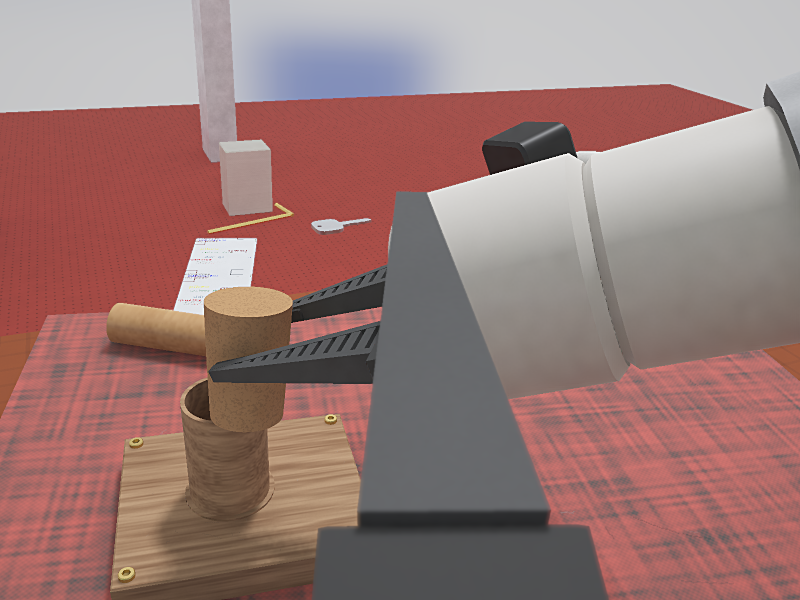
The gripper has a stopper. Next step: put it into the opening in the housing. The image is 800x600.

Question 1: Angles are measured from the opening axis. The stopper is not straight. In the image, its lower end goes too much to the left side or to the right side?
left
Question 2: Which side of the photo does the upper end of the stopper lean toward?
The right.
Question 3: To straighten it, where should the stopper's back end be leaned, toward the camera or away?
It should be leaned toward the camera.
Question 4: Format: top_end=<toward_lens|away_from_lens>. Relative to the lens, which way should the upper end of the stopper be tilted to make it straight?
top_end=toward_lens
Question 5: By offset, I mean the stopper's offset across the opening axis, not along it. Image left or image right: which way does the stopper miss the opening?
Image right
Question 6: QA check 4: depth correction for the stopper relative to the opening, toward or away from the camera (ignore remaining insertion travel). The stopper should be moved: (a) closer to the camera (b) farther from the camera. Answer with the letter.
b
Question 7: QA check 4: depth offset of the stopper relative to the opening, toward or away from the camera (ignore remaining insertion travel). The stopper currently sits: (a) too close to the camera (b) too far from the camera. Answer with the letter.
a
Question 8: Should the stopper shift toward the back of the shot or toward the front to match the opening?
Toward the back
